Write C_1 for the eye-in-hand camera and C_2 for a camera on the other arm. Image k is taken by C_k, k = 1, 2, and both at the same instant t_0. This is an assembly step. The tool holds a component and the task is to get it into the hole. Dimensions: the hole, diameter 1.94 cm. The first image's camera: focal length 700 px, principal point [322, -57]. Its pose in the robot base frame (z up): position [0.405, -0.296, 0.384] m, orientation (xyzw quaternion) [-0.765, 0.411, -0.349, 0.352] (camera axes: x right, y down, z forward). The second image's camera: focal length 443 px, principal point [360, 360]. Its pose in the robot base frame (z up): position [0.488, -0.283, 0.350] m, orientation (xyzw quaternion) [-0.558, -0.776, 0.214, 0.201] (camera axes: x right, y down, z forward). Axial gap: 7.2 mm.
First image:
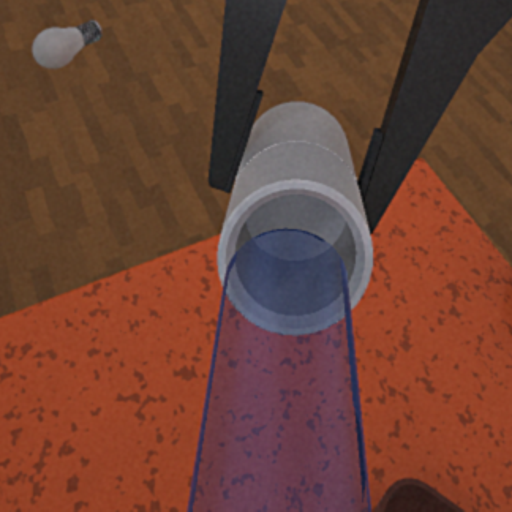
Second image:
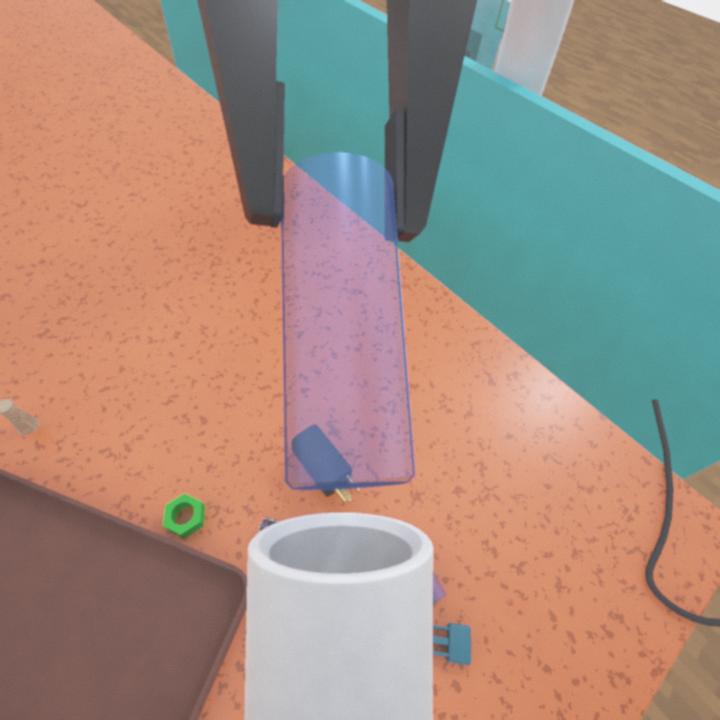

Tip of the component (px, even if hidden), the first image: [286, 280]
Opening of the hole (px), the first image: [295, 258]
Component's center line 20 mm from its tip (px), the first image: [283, 390]
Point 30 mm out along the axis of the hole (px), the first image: [294, 375]
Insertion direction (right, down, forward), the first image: [-0.03, 0.00, 1.00]
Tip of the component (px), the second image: [350, 485]
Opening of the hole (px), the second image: [341, 538]
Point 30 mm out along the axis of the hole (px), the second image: [343, 320]
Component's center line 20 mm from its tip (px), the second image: [344, 345]
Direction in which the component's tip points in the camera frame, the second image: [0.05, 0.97, -0.22]
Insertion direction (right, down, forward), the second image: [-0.01, 1.00, -0.05]
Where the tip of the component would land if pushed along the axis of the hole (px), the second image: [350, 537]
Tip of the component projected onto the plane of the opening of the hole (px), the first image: [287, 258]
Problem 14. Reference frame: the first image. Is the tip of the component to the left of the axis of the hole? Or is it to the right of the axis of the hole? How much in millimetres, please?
1.3 mm left
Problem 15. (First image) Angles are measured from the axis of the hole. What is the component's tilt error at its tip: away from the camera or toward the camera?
The tip is off by 10.9° toward the camera.
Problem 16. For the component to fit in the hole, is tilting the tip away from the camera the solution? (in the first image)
Yes
